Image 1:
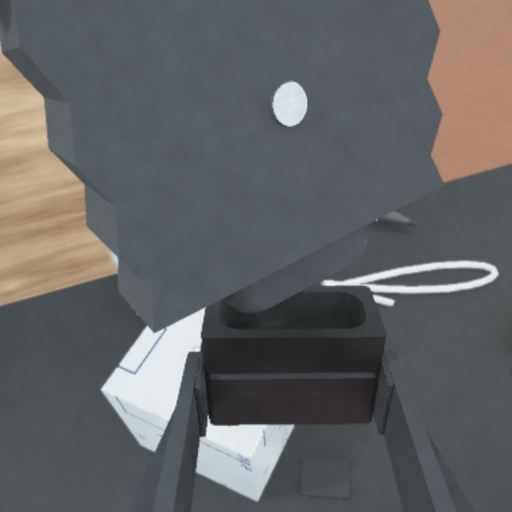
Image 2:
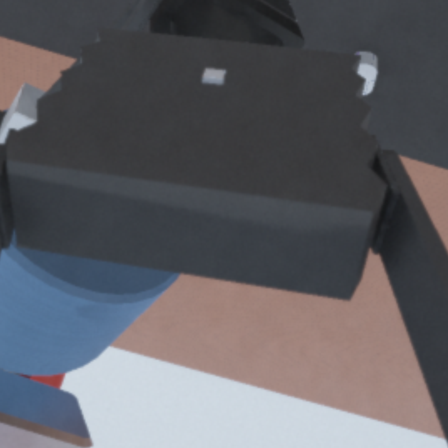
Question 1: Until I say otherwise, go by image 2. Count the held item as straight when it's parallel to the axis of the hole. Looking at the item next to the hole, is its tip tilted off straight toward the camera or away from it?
Its tip is tilted off away from the camera.

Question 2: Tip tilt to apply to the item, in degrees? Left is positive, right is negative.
+10°

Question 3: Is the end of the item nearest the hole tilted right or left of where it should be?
right

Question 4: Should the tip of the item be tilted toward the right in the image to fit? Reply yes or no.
no

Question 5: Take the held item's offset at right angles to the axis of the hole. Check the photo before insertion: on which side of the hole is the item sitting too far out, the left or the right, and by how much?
The left, 2 mm

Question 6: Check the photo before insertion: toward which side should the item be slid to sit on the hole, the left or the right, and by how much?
The right, 2 mm

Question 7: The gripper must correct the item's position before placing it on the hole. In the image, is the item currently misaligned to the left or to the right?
To the left

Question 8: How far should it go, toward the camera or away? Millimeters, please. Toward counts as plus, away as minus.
+2 mm

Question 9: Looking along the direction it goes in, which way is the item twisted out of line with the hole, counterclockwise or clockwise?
It's twisted 31° counterclockwise out of line.

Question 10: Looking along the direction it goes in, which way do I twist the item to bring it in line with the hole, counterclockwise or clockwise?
Twist it 31° clockwise.
